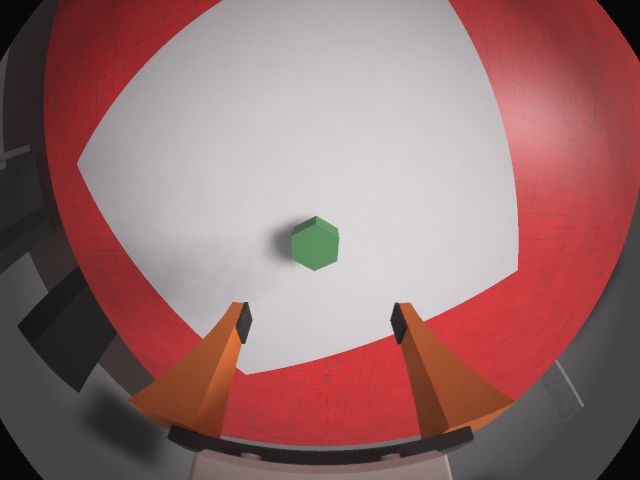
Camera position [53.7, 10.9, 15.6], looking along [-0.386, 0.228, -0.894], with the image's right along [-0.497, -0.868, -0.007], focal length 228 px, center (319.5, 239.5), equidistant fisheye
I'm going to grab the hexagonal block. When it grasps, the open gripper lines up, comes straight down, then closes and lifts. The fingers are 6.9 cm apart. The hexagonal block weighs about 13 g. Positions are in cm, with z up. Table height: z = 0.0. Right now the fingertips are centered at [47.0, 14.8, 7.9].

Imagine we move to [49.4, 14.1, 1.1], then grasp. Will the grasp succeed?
No
